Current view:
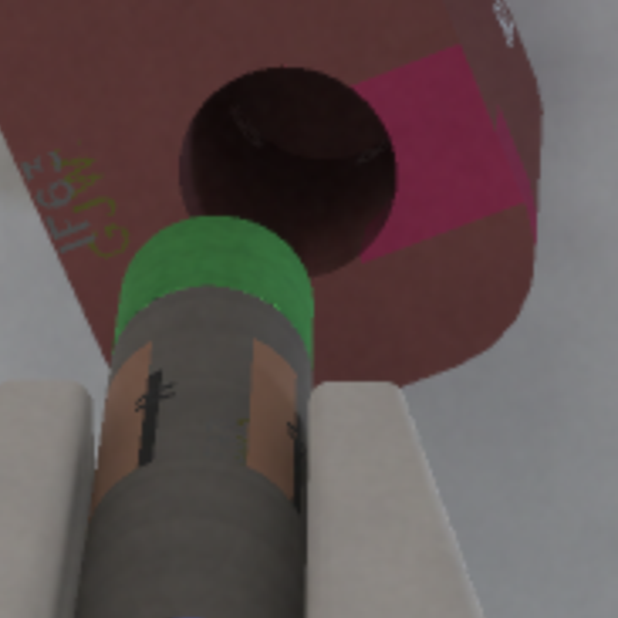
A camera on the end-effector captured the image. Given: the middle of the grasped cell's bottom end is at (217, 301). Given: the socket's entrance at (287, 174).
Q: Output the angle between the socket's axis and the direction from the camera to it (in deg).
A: 15.8

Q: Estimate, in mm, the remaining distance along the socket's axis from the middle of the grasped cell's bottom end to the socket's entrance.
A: 14 mm

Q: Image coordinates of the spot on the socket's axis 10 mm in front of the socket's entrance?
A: (272, 222)

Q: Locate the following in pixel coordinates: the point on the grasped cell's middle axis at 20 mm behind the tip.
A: (203, 474)

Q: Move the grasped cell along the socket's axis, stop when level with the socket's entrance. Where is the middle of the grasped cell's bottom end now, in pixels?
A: (242, 230)

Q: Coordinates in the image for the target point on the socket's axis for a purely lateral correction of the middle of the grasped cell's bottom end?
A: (265, 242)

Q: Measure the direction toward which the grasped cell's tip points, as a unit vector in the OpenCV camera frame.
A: [0.00, -0.49, 0.87]

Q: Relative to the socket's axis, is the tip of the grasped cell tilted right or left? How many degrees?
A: 6.2° left

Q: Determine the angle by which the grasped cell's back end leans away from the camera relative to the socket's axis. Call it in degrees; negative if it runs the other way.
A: +6.0

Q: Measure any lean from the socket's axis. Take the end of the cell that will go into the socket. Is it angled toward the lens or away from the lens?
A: Toward the lens

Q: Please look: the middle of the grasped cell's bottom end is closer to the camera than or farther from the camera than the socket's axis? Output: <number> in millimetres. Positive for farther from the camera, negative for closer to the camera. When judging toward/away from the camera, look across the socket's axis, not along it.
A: +4

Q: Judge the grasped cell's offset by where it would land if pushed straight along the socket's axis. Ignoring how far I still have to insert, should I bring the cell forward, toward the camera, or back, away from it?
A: I should bring it forward.
